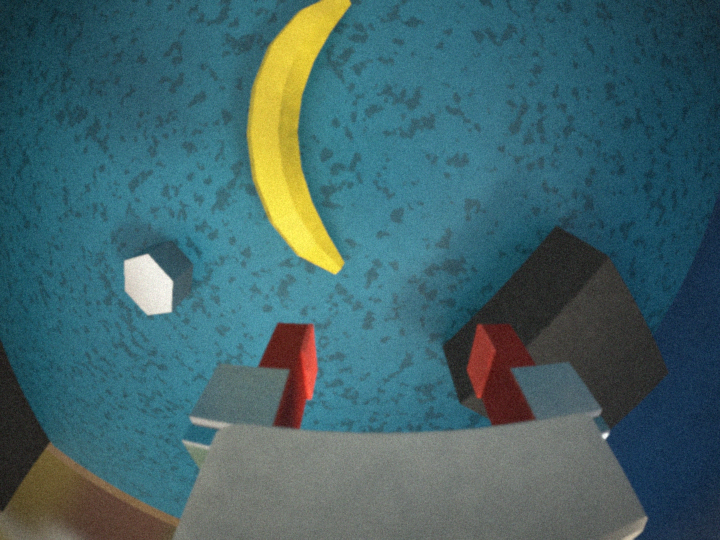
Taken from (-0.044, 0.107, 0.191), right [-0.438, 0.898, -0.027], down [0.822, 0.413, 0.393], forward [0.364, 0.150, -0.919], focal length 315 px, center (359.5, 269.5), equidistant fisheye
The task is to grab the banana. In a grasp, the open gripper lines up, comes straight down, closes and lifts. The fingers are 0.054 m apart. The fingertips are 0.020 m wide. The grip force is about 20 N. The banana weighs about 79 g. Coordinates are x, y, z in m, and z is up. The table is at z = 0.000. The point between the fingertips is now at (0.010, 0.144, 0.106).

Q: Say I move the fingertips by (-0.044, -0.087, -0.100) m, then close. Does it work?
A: Yes

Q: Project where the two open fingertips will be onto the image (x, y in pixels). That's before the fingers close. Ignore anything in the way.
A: (241, 128) and (329, 122)
